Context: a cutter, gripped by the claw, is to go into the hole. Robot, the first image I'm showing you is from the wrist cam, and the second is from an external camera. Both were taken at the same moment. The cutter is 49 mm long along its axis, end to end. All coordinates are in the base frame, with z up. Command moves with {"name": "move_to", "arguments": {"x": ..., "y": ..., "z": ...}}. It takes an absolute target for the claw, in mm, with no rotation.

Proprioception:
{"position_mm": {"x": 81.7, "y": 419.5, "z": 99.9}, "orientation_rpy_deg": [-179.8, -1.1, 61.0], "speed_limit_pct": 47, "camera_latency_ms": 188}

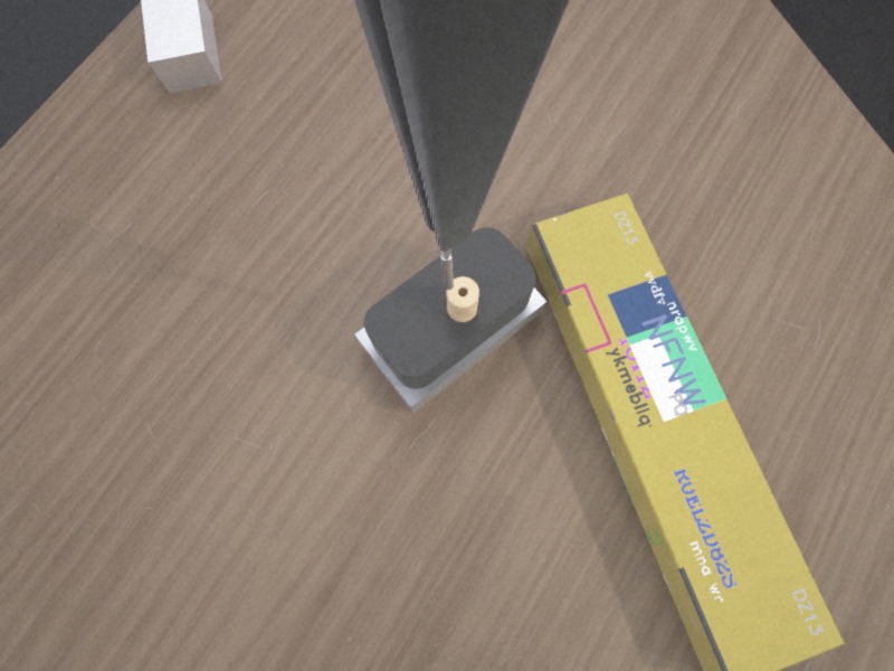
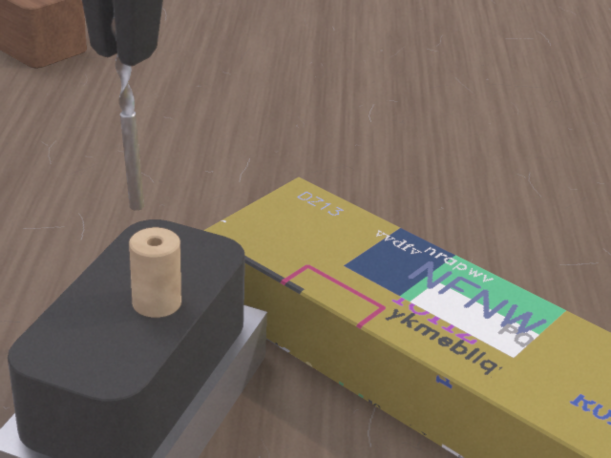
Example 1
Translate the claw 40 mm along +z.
{"name": "move_to", "arguments": {"x": 81.7, "y": 419.5, "z": 139.9}}
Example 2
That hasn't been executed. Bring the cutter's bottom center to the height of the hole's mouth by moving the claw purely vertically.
{"name": "move_to", "arguments": {"x": 81.7, "y": 419.5, "z": 88.6}}
